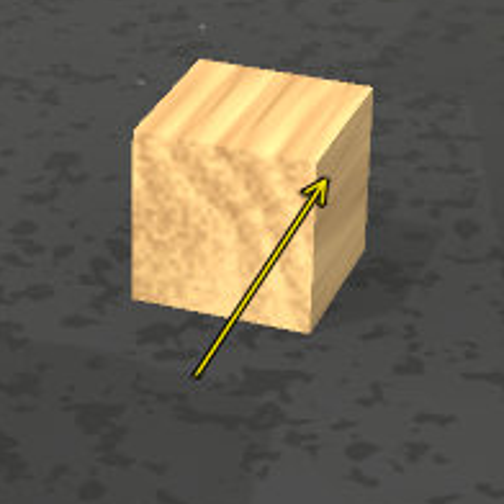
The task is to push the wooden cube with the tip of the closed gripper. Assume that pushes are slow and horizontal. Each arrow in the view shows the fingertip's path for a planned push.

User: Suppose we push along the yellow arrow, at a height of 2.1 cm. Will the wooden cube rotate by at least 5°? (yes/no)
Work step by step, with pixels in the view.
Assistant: The push goes from [196, 375] to [324, 180].
In the view, it goes mostly up.
The center of mass is at [253, 192]. Projected to the push's height, it's at [254, 149].
The push's line passes right of the center of mass.
Pushing up, right of the center of mass, turns it counterclockwise.
Answer: yes
